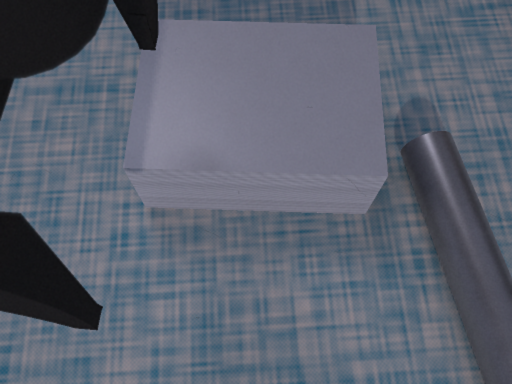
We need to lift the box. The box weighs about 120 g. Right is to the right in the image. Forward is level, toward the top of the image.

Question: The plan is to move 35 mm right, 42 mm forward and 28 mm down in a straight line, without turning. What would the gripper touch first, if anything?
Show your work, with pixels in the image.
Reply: Path of the gripper's tip: (123, 163) to (234, 103)
Height above the table: 97 mm to 69 mm
Nothing is in the way.
Answer: Nothing
